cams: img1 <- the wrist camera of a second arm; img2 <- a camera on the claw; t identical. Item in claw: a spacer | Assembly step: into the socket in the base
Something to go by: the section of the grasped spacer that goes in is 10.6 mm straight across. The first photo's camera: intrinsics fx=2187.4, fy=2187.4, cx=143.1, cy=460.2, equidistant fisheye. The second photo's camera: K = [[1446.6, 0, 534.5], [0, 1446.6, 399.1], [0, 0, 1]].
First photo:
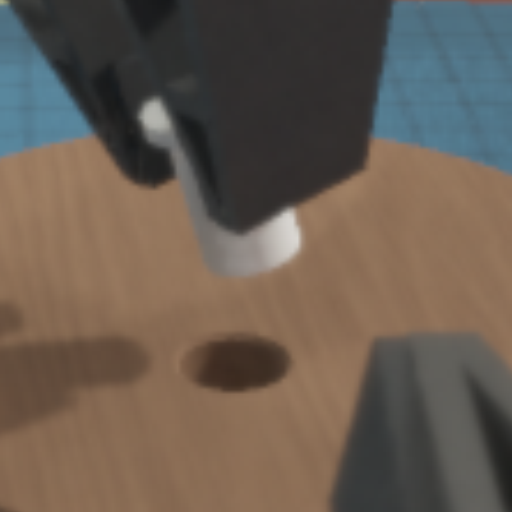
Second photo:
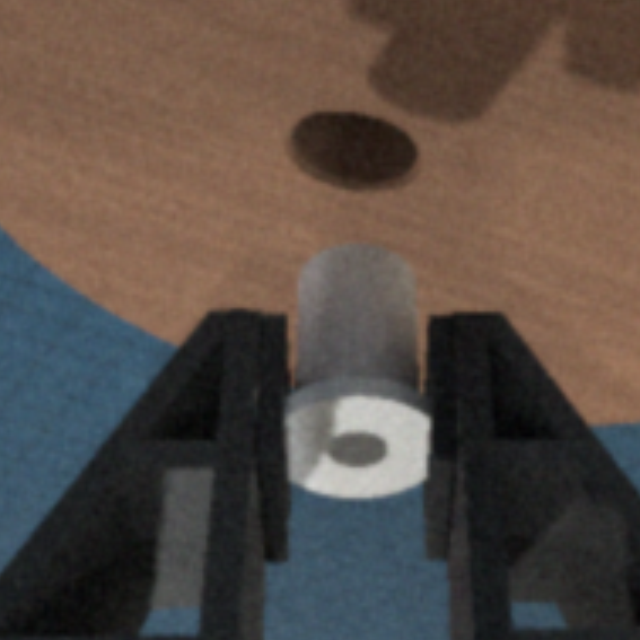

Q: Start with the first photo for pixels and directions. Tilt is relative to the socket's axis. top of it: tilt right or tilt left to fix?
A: right
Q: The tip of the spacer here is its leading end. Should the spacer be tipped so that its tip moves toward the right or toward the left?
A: Its tip should move toward the left.
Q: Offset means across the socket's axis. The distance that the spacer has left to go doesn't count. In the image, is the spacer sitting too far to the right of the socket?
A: Yes
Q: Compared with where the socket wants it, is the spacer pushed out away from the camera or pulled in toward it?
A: Pushed out
